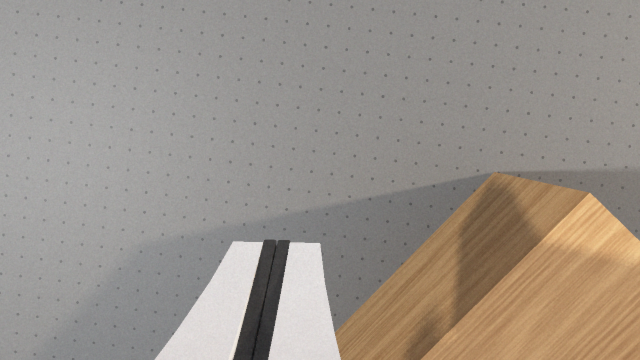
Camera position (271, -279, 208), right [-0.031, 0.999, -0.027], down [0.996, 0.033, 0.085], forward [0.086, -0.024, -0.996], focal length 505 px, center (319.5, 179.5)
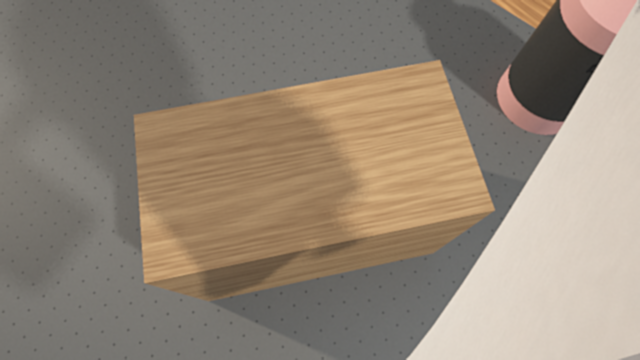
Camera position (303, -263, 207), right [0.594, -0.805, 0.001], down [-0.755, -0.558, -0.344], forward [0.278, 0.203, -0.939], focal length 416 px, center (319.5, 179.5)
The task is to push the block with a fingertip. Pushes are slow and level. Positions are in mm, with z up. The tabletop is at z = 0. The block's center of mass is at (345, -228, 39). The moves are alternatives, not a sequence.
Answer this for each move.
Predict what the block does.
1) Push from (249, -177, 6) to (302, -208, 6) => It slides along with almost no turn.
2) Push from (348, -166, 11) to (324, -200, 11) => It slides, and turns counterclockwise by about 25° (seen from above).
